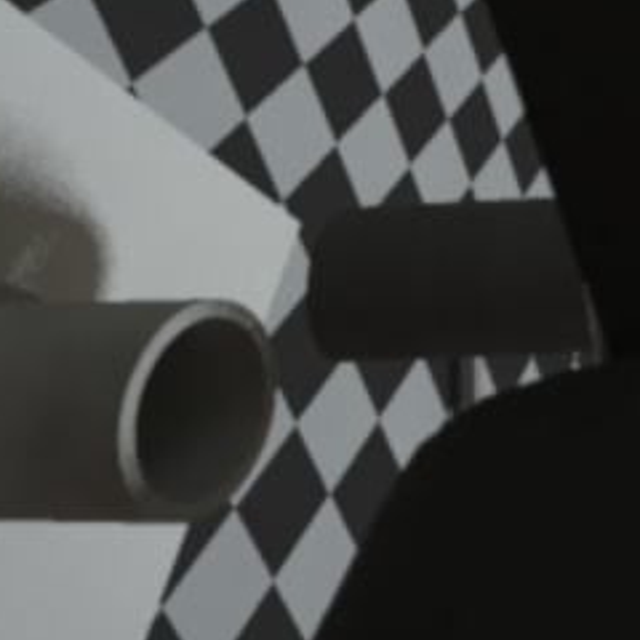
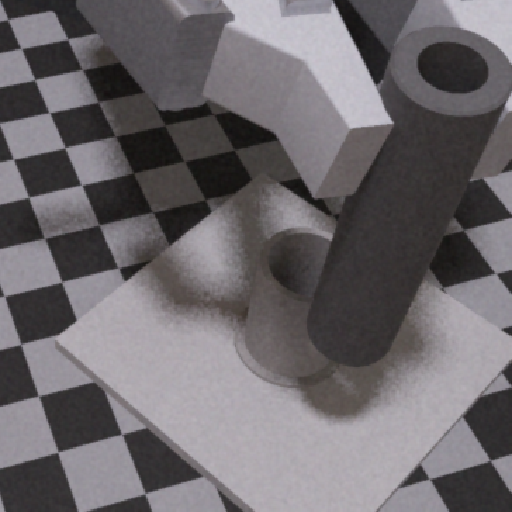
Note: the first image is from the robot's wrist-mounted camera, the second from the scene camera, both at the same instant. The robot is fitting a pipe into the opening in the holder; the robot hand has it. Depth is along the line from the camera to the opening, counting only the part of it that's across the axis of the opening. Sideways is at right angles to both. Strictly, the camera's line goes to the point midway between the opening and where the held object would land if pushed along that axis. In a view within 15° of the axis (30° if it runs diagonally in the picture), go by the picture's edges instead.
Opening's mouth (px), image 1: (204, 407)
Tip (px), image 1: (347, 283)
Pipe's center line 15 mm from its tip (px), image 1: (489, 277)
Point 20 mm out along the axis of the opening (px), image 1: (407, 407)
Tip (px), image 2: (349, 327)
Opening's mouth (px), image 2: (309, 264)
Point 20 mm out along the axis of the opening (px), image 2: (327, 194)
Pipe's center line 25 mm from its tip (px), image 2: (379, 253)
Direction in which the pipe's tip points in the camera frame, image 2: [0.04, 0.58, 0.81]
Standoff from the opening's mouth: 3.2 mm
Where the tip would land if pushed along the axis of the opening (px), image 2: (346, 338)
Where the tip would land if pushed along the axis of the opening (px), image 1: (319, 284)
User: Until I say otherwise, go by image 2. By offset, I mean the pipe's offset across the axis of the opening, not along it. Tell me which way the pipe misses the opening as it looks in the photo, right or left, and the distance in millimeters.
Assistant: Right, 10.3 millimeters
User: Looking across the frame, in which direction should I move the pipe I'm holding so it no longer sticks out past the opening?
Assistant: To the left.
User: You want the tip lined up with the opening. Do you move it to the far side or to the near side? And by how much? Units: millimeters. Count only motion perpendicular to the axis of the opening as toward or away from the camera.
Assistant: Far side, 14.4 mm
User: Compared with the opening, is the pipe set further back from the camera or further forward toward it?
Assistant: Further forward
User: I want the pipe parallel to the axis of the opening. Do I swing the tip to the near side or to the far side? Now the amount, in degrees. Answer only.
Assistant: Near side, 7°
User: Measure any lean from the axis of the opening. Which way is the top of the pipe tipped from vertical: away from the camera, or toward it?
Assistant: toward
